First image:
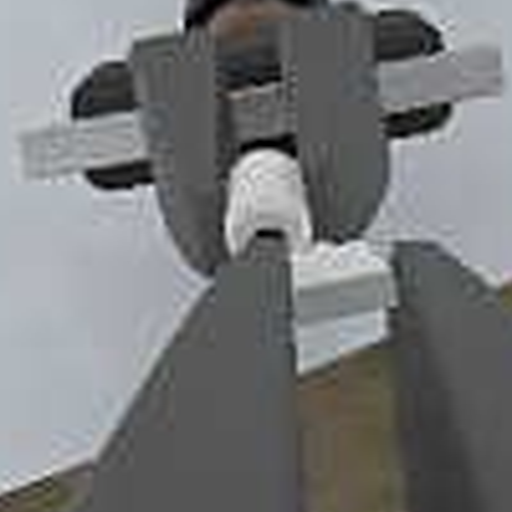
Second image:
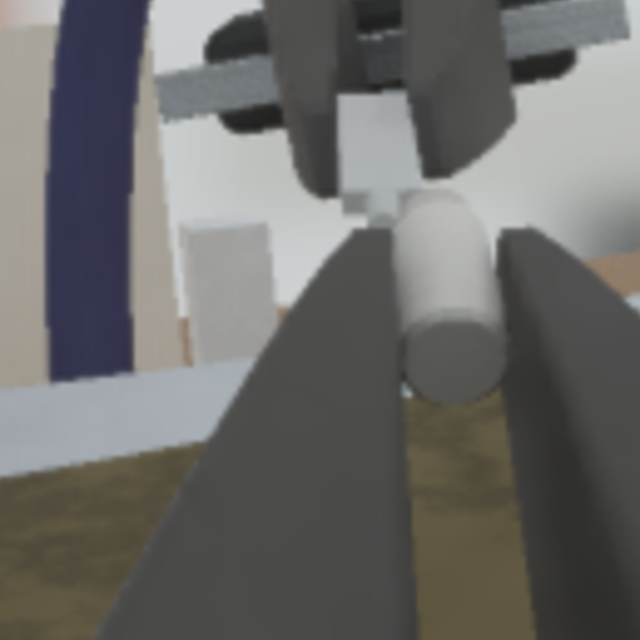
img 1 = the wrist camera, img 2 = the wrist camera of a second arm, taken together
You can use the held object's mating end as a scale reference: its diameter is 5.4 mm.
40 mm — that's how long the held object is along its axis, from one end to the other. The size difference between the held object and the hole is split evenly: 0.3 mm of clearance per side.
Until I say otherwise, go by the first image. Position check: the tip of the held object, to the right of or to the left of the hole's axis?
right

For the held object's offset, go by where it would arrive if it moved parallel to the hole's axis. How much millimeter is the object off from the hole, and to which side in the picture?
8 mm to the right
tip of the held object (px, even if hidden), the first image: [322, 258]
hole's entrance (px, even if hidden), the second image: [437, 221]
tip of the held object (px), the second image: [384, 225]
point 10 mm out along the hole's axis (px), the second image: [433, 195]
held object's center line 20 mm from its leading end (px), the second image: [378, 159]
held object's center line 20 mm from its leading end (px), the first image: [332, 276]

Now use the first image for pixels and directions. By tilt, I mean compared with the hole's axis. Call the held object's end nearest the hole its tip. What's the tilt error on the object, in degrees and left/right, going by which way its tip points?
2° left

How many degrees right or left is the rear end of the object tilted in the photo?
2° right.

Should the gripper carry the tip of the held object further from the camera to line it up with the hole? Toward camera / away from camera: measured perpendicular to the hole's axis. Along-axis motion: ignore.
no

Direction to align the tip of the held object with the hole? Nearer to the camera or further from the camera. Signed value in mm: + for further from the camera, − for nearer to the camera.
-2
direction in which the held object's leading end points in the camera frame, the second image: [0.05, 0.47, -0.88]
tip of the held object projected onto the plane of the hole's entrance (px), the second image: [385, 236]

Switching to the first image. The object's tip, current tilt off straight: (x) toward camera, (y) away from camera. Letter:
y
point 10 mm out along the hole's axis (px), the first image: [270, 264]
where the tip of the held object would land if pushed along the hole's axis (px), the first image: [320, 251]
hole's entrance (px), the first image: [269, 246]
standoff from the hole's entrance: 4 mm

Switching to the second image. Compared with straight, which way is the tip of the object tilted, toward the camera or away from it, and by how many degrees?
Away from the camera, 10°

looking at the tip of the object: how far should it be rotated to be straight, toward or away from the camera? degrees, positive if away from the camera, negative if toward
-10°
